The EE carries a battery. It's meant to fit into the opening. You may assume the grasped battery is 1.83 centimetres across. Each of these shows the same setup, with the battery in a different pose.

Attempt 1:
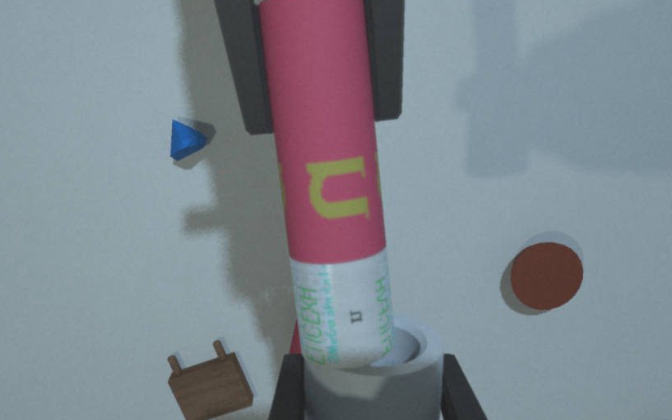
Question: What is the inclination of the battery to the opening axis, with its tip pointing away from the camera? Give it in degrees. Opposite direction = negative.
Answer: -2
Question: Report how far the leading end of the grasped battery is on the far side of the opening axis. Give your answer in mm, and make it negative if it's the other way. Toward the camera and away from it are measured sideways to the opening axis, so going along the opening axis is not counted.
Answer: -6.8
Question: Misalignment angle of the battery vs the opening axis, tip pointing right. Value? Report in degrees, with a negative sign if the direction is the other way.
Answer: +7
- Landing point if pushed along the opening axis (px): x=348, y=354

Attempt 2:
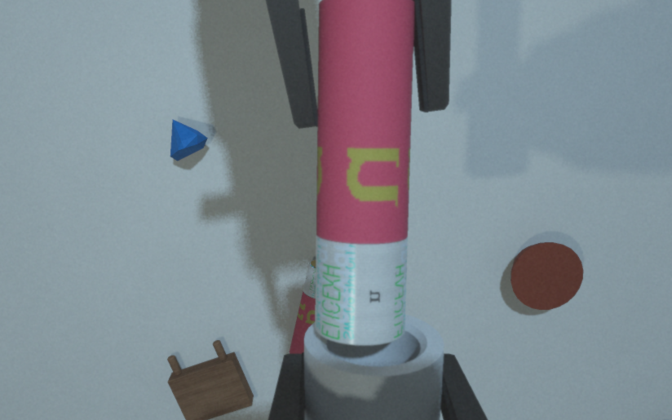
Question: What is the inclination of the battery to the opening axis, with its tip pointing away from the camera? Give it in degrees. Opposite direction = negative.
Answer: -6
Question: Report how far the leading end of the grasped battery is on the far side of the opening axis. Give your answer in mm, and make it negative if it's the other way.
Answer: -0.3
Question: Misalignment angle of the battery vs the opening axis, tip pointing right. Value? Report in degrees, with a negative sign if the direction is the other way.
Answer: 0
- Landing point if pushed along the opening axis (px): x=359, y=338
